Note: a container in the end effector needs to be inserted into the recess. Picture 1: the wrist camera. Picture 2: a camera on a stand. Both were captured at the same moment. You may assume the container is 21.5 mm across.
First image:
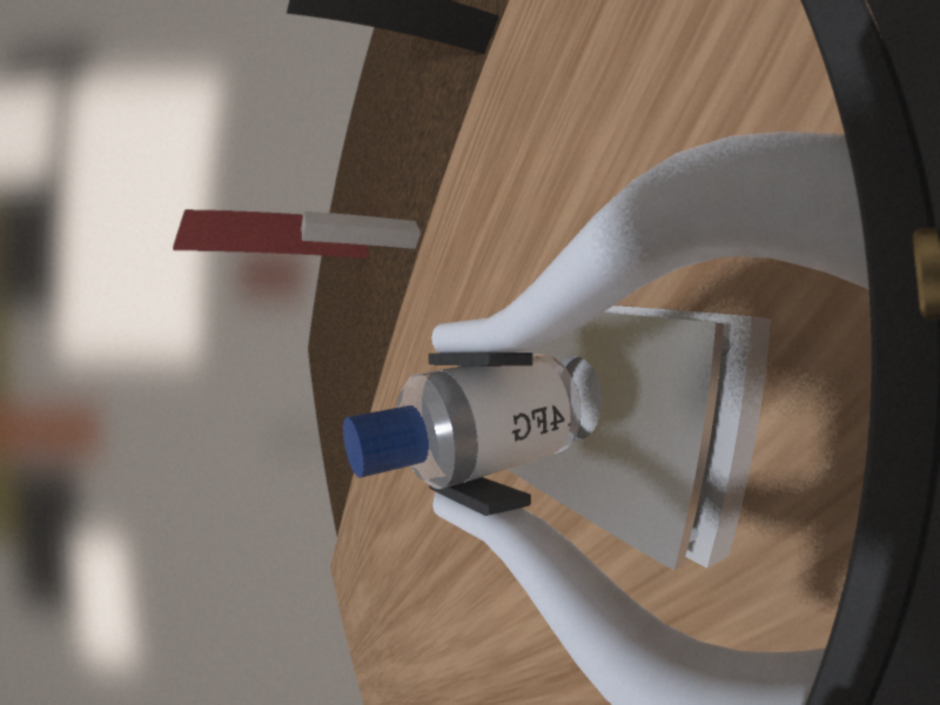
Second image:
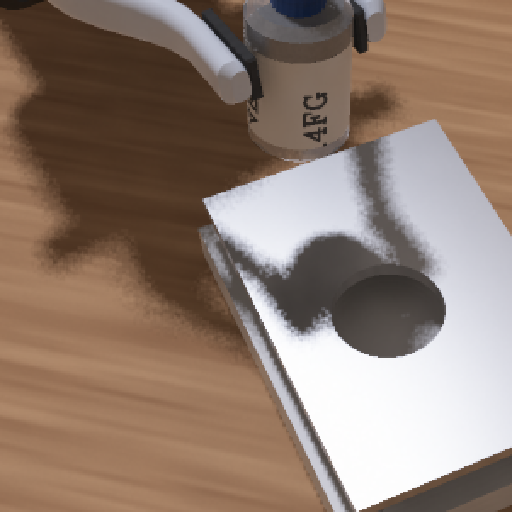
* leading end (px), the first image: (552, 401)
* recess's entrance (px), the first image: (573, 398)
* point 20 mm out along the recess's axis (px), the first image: (518, 401)
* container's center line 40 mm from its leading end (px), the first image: (377, 442)
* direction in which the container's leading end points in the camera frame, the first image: [0.85, -0.13, 0.50]
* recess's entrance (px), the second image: (388, 310)
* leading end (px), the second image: (298, 135)
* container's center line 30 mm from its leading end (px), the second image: (298, 13)
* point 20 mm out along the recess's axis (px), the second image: (386, 255)
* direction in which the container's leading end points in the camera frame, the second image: [-0.07, 0.62, 0.78]
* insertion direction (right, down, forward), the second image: [0.00, 0.51, 0.86]
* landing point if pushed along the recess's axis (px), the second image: (309, 226)
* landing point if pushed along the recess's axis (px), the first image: (647, 395)
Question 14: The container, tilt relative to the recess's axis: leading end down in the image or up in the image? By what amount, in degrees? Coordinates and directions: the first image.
up, 8 deg
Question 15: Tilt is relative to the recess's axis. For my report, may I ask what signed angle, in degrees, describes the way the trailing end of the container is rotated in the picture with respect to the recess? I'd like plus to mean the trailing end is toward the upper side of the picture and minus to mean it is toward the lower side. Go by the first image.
-8°
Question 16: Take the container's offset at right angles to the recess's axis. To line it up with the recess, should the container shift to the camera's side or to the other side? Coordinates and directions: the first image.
the other side
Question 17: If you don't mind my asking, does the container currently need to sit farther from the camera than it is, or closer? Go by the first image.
farther
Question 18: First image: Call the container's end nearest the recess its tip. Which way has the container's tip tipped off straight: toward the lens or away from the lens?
Away from the lens, by 3°.
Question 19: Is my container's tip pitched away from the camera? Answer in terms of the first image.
Yes.
